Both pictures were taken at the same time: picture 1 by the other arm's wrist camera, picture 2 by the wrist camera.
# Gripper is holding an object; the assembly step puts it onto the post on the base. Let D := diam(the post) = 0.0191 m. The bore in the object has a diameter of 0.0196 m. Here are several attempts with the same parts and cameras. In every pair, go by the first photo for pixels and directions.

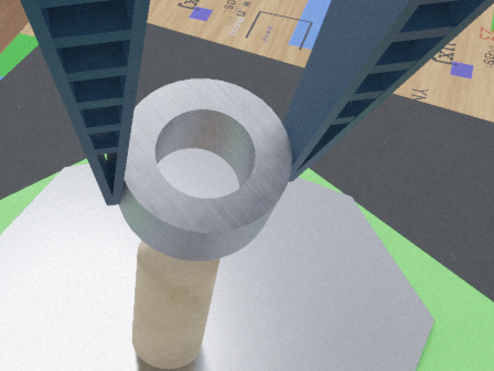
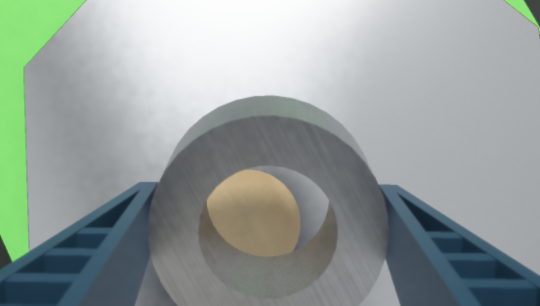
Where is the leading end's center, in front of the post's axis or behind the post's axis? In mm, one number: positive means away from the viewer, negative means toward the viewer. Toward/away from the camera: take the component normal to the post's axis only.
5
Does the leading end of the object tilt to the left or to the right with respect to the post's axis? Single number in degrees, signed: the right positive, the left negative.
-4
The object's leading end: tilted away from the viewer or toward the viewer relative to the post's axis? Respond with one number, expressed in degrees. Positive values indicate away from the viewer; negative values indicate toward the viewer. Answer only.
20
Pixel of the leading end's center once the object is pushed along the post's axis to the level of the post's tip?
[186, 240]

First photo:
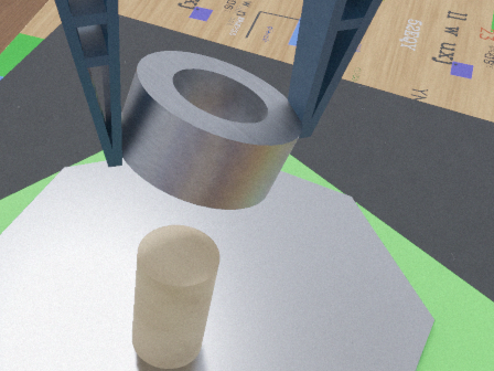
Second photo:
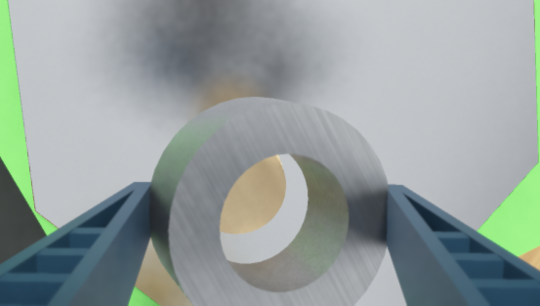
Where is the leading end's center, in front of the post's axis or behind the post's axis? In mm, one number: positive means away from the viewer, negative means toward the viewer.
5
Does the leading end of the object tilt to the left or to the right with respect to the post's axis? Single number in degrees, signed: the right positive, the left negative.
-14
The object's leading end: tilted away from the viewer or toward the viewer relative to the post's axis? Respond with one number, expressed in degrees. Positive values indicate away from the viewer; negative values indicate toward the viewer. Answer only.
-11
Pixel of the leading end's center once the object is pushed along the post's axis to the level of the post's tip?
[181, 239]
